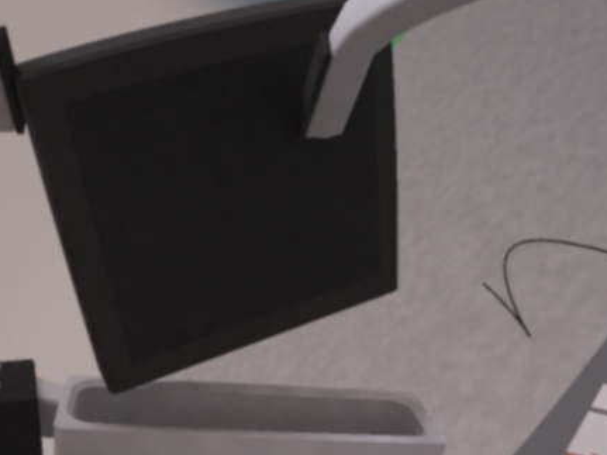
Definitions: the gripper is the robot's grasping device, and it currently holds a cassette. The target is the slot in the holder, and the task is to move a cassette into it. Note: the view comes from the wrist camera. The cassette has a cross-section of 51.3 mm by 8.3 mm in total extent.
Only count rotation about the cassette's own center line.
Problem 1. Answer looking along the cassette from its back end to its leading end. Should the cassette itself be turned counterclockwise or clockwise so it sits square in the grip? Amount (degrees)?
Clockwise, 20°
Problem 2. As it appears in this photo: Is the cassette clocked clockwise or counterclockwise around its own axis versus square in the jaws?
Counterclockwise
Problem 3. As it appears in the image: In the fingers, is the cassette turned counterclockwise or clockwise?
Counterclockwise
